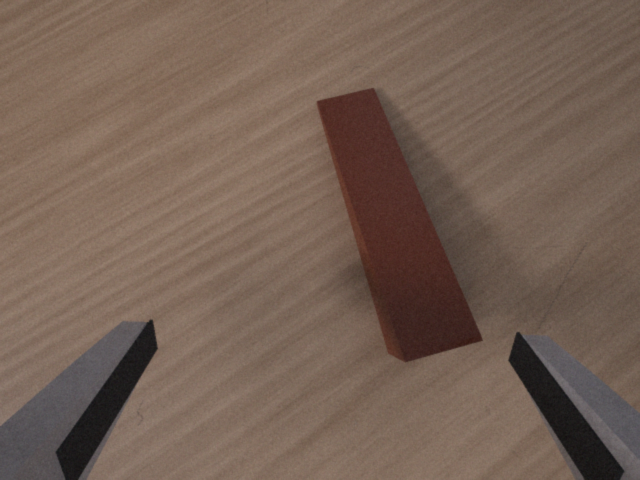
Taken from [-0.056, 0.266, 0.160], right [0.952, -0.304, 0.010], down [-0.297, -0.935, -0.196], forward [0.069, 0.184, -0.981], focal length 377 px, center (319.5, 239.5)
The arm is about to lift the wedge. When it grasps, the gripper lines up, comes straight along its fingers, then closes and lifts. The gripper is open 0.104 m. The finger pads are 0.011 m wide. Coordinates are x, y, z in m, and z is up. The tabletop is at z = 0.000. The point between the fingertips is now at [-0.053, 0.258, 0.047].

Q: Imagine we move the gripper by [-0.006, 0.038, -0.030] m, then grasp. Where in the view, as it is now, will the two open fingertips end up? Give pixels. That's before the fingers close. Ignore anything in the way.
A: [150, 239] and [418, 248]

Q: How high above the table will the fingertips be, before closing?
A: 0.016 m

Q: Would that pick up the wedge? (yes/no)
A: no
